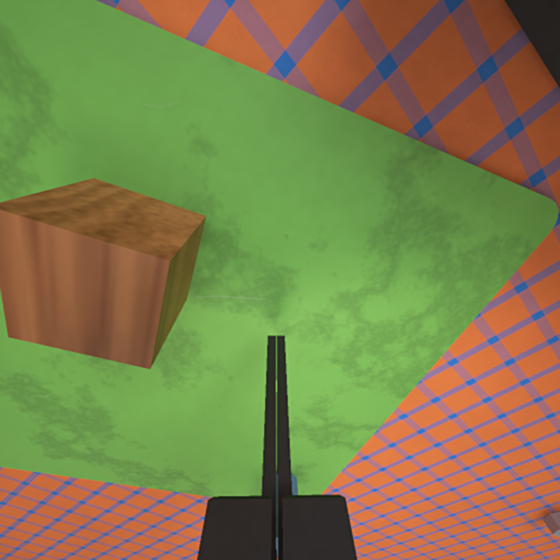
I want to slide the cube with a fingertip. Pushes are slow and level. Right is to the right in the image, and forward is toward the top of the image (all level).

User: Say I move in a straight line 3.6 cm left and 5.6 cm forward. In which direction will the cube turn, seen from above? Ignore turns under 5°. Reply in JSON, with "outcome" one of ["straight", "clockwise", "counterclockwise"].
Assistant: {"outcome": "counterclockwise"}

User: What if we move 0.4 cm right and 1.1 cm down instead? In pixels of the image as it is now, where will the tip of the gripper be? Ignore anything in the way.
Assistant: (285, 325)
